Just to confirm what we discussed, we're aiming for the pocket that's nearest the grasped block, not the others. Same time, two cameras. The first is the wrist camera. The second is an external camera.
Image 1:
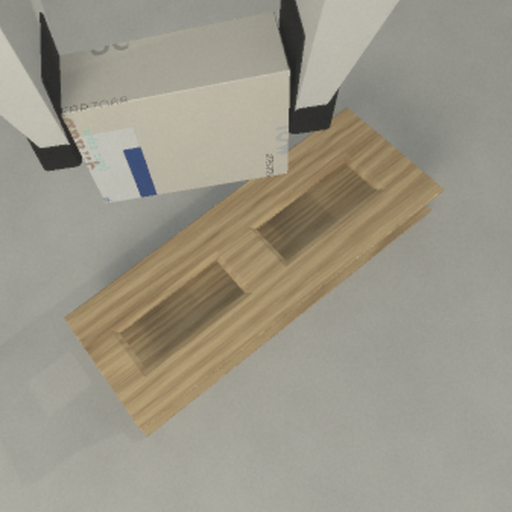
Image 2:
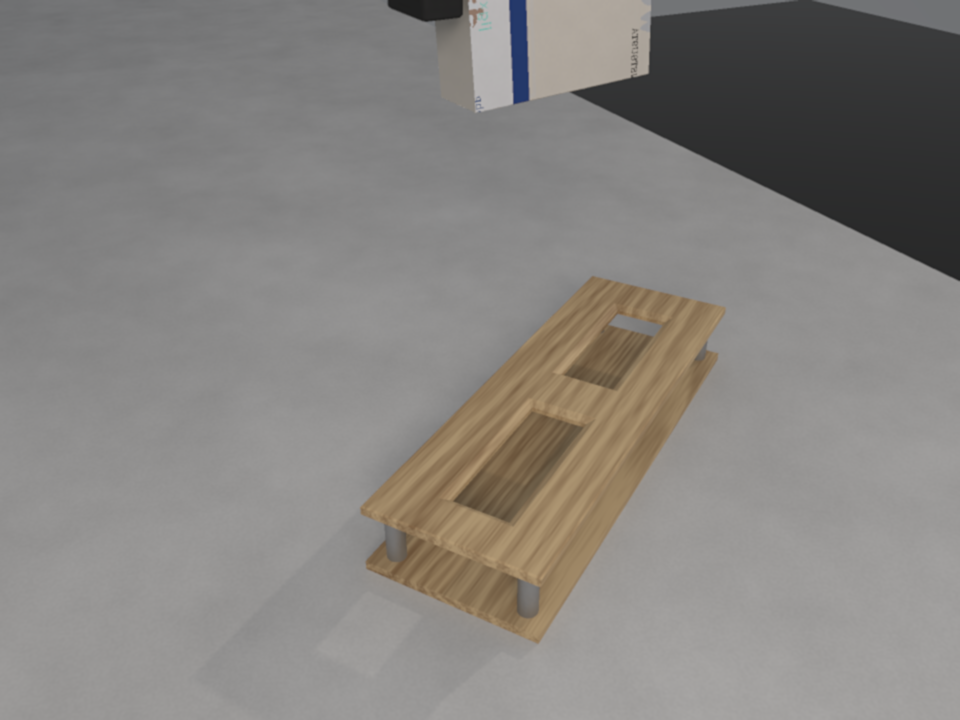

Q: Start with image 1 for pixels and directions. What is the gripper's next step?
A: Tilt the grasped block's upper end 3 degrees right, pivoting on its lower end. Turn it 31 degrees counterclockwise, as seen from its upper end. Shift the grasped block 10.3 mm left and 9.1 mm to the near side. Then slide it straight in.
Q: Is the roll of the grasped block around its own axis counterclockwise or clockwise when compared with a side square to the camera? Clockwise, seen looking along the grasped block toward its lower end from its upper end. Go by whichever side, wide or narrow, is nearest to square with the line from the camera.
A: clockwise
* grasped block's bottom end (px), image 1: (190, 162)
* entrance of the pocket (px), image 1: (182, 311)
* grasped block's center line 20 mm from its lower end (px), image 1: (179, 114)
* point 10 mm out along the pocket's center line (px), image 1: (179, 303)
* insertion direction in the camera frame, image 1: [0.17, 0.46, 0.87]
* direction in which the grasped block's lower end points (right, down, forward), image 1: [0.22, 0.48, 0.85]
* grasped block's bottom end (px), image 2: (546, 85)
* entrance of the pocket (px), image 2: (522, 455)
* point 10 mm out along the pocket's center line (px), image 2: (522, 423)
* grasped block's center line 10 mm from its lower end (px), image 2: (545, 36)
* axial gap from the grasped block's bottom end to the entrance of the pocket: 87.7 mm
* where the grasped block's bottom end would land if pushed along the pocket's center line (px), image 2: (534, 424)
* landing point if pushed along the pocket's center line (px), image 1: (206, 281)
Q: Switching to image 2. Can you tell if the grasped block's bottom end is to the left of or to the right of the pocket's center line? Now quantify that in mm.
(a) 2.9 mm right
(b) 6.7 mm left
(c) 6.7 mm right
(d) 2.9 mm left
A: a
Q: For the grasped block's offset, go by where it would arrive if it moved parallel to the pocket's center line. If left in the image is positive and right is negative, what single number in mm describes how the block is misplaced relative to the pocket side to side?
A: -2.9 mm
